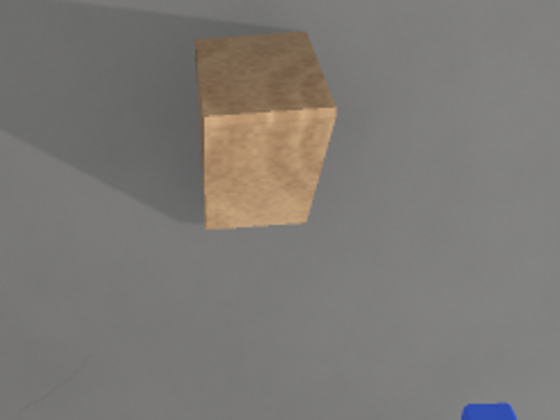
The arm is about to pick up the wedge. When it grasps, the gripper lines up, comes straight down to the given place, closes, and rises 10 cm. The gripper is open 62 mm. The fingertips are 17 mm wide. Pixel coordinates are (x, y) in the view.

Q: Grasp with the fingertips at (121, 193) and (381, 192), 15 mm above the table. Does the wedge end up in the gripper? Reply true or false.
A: true
